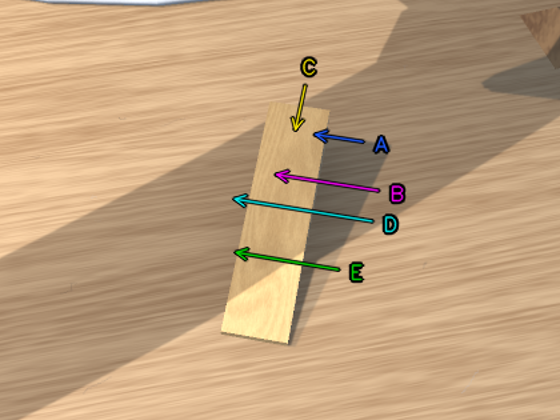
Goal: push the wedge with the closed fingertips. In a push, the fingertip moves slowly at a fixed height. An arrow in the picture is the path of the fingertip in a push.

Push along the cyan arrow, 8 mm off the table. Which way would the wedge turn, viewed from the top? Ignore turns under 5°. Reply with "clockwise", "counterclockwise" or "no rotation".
clockwise
